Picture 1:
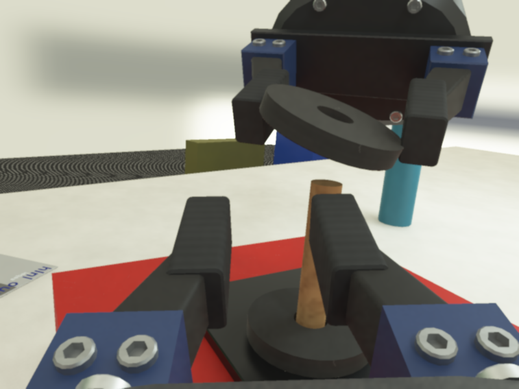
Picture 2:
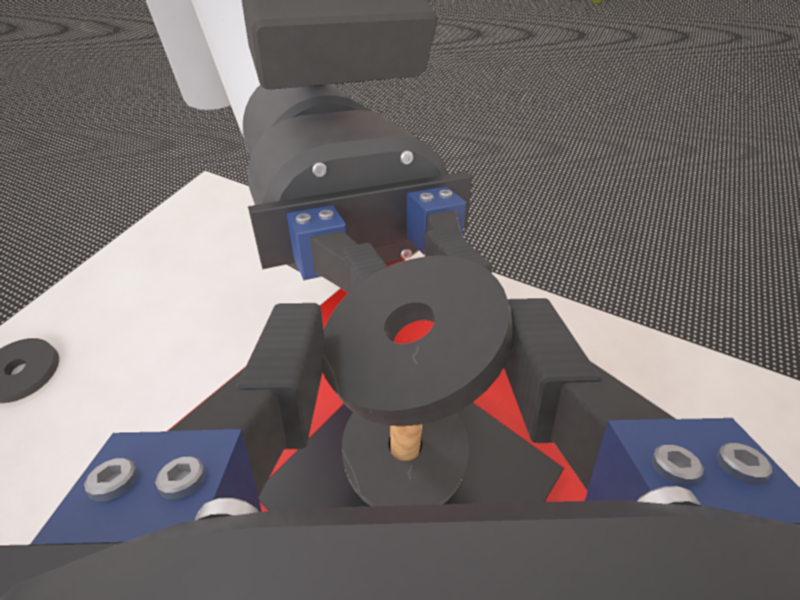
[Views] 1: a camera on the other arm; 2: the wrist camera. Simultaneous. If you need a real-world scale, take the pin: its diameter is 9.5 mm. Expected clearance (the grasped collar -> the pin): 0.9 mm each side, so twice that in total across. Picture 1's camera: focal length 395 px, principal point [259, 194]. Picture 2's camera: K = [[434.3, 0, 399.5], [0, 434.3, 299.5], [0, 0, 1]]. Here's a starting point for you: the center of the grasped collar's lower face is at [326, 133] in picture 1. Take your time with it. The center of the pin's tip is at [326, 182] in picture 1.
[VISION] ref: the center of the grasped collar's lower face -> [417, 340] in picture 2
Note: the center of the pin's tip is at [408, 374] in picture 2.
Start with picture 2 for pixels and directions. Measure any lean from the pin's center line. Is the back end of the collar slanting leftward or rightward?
It slants leftward.
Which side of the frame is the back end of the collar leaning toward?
Left
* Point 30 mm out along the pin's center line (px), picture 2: [412, 298]
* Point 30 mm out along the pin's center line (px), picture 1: [338, 79]
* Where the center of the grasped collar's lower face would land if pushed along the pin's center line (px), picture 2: [415, 372]
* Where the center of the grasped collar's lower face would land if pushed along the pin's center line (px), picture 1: [321, 182]
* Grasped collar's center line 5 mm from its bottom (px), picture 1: [333, 118]
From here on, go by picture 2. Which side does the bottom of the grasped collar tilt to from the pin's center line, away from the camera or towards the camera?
Towards
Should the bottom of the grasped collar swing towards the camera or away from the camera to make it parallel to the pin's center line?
Away
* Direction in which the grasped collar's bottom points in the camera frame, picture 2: [0.33, 0.68, 0.66]
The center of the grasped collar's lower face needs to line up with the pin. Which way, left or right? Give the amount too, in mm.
2 mm left
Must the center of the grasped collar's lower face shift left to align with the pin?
Yes
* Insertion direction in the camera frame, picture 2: [-0.01, 0.62, 0.78]
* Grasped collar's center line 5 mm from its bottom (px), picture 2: [410, 325]
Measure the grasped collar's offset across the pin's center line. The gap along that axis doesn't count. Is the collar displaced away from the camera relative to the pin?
Yes
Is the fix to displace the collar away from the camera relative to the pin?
No
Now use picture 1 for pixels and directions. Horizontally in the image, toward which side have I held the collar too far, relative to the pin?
The left.
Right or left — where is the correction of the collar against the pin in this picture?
Right
